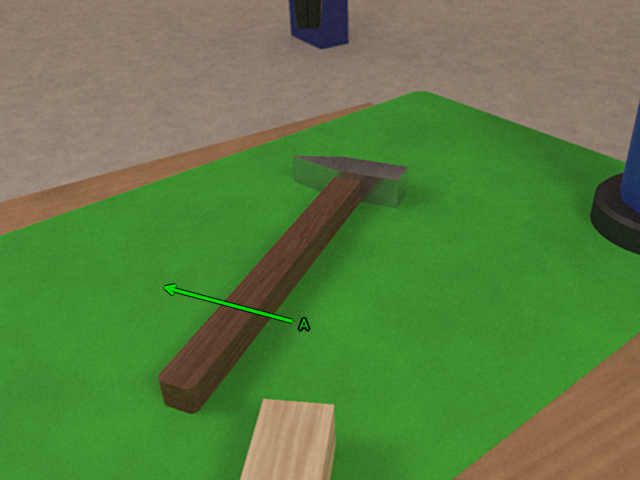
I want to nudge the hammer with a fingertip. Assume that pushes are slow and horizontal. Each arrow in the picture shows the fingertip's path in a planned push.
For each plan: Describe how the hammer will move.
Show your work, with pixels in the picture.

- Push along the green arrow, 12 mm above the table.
Center of mass: [347, 190]
Path: [291, 321] to [165, 287]
Looking along the push, its line passes 149 mm left of the center of mass.
Pushing on the left turns it clockwise.
Answer: It slides, and turns clockwise by about 25° (seen from above).
